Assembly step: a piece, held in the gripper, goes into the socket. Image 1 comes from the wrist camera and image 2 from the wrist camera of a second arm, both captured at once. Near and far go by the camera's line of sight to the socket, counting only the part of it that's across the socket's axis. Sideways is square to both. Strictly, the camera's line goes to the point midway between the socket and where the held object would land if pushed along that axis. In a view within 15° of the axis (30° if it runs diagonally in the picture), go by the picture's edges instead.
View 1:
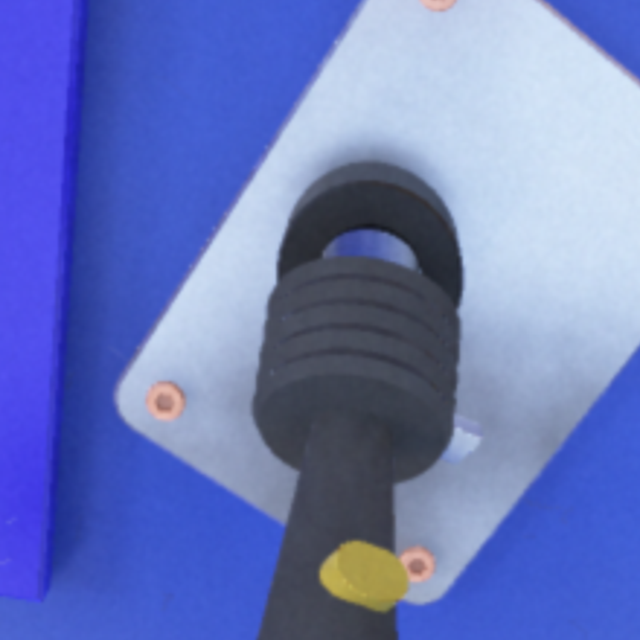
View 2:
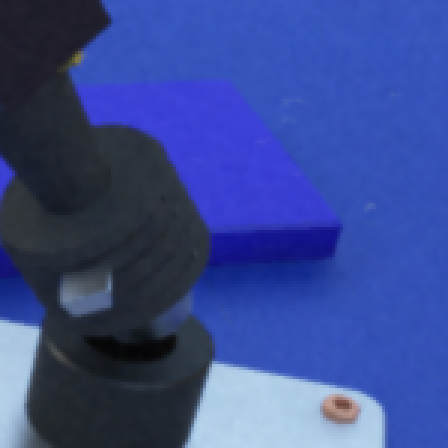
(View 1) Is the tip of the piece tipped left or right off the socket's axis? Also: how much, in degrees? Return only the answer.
6 degrees right
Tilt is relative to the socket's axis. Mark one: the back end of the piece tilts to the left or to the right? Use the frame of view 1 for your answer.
left
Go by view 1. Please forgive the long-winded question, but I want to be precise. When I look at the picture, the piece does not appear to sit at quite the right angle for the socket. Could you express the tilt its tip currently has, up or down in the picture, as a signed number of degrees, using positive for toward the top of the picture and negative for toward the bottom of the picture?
+35°
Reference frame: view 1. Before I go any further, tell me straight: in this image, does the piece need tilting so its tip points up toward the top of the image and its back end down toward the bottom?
No
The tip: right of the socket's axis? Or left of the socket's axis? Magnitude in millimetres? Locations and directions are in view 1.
0.2 mm right
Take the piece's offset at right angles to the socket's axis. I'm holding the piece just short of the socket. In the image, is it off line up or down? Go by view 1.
up
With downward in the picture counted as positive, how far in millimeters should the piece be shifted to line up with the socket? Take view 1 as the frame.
+2.1 mm
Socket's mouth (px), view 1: (370, 278)
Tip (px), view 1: (371, 263)
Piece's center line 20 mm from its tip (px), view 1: (352, 426)
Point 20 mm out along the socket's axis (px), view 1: (367, 330)
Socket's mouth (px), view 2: (128, 334)
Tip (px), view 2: (151, 311)
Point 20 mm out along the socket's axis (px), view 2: (167, 179)
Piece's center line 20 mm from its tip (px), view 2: (78, 192)
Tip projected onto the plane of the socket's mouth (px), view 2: (145, 331)
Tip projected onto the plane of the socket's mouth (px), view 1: (371, 257)
